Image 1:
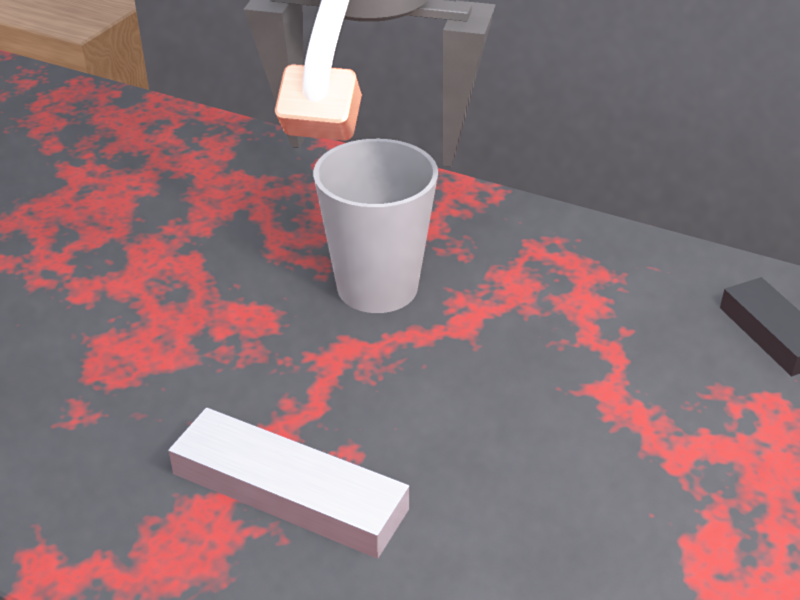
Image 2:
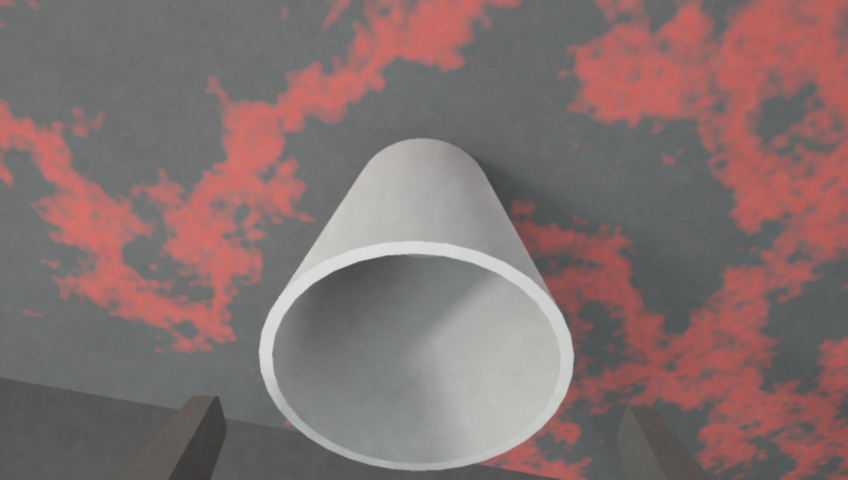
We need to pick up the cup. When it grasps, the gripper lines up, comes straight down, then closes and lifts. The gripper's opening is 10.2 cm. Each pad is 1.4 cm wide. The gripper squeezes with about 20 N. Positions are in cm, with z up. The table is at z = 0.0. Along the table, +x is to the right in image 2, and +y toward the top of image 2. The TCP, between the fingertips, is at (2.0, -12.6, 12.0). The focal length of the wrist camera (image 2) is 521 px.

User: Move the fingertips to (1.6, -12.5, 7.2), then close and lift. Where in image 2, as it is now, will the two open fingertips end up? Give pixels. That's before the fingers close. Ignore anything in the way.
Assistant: (259, 293) and (565, 301)

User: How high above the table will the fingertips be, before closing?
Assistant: 7.2 cm

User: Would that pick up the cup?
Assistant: Yes

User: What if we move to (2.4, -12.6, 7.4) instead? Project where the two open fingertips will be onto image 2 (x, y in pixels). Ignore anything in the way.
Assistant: (280, 301) and (589, 308)

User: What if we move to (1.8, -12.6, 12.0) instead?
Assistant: (215, 411) and (613, 421)

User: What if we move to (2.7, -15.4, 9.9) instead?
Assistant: (285, 420) and (607, 429)
